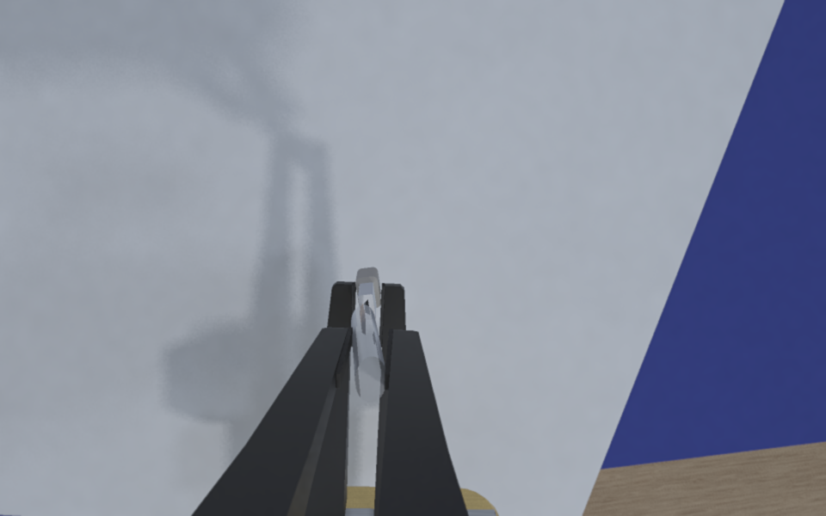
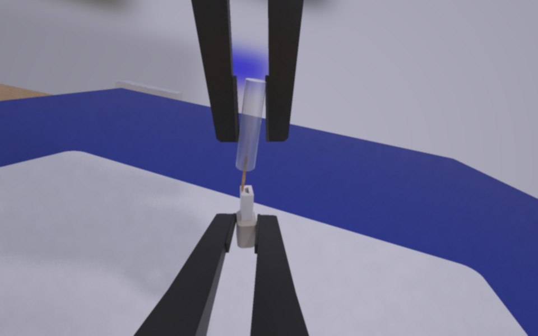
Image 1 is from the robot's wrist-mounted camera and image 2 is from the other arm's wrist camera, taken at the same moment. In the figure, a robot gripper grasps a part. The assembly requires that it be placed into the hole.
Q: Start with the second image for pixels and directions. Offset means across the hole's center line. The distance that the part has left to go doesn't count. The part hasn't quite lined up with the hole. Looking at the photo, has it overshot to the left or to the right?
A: It has overshot to the left.
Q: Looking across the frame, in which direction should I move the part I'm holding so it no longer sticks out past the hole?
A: To the right.
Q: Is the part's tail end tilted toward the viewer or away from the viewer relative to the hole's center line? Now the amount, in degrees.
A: 1 degree away
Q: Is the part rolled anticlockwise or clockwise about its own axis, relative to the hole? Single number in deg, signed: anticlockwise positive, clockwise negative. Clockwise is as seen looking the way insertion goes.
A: -9
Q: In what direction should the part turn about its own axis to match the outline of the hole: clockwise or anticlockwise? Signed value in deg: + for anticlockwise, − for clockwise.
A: 9
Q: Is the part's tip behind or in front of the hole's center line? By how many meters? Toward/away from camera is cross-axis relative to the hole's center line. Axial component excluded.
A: 0.0005 m in front
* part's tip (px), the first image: (361, 310)
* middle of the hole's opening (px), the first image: (366, 307)
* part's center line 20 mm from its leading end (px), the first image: (365, 339)
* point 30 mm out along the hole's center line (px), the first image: (362, 356)
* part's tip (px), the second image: (242, 189)
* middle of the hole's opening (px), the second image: (246, 190)
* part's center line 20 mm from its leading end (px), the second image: (248, 138)
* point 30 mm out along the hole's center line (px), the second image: (248, 112)
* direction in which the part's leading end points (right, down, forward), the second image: [-0.15, 0.92, 0.35]
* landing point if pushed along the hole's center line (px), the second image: (242, 190)
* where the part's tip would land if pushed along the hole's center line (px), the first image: (361, 309)
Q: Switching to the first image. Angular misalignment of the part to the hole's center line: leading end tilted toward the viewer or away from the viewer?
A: away
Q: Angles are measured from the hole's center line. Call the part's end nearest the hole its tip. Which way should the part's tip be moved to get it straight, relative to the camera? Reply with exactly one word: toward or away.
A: toward
